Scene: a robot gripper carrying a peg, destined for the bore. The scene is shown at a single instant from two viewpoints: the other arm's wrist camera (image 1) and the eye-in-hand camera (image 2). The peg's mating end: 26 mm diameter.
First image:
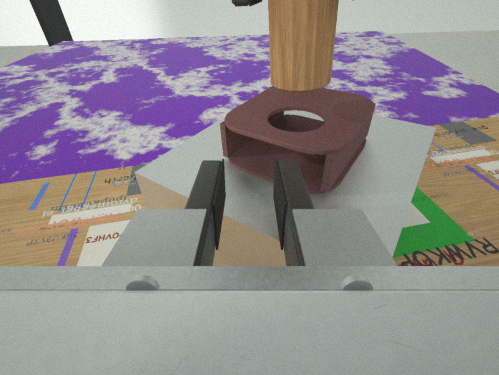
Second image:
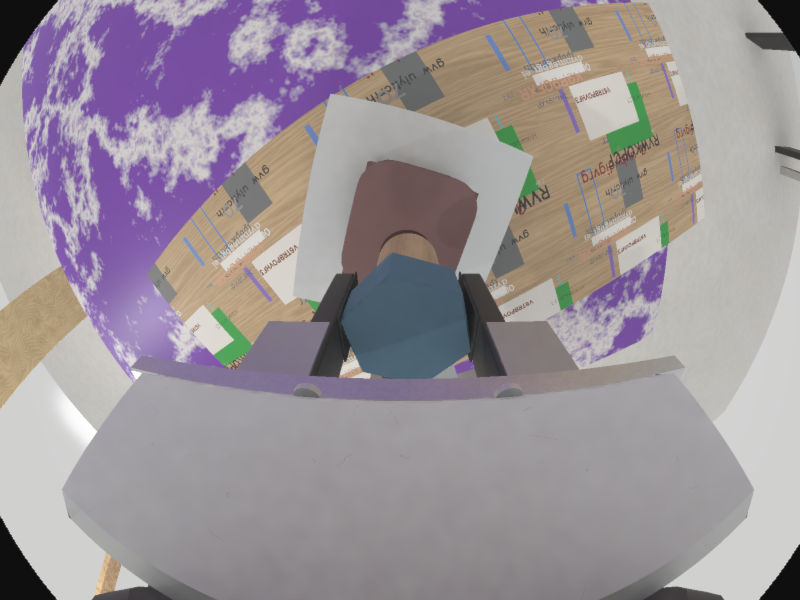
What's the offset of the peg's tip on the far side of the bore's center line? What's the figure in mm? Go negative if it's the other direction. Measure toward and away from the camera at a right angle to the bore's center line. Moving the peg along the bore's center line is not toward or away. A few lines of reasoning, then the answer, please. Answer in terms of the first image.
The first image: leading end at (300, 84), bore at (296, 118)
The second image: leading end at (408, 259), bore at (406, 255)
Let g be the gap along the axis, d the offset away from the first image's camera, and s the offset to the right in the first image
s ≈ 0.6 mm
In the first image it looks 14.4 mm out along the axis: 0.91 g + 0.42 d = 14.4
In the second image it looks 2.0 mm out along the axis: 0.34 g - 0.94 d - 0.03 s = 2.0
Solving: g = 14.4 mm, d = 3.1 mm
=> +3.1
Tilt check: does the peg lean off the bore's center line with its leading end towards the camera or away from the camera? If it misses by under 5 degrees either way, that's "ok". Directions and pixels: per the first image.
ok
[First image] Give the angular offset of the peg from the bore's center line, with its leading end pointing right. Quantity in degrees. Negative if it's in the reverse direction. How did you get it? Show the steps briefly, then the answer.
Leading end at (300, 84)
30 mm back along its center line: (302, 4)
If it were straight, that would be at (306, 4)
The difference has a component of 4.0 px left
At about 2.69 px/mm, that's 4.0 / 2.69 = 1.5 mm
Its back end leans asin(1.5 / 30) = 3° that way, so its leading end points right
=> +3
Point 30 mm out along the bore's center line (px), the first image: (301, 48)
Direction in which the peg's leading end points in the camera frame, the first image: [0.08, 0.79, 0.61]
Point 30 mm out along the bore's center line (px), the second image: (409, 280)
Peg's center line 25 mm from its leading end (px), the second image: (408, 282)
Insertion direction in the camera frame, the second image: [-0.05, -0.48, 0.87]
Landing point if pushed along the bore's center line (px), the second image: (406, 249)
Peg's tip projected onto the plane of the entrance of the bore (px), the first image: (297, 115)
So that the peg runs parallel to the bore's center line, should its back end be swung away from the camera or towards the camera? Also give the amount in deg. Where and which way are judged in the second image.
1 degree away
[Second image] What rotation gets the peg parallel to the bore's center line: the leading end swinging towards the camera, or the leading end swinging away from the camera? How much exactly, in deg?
1 degree towards
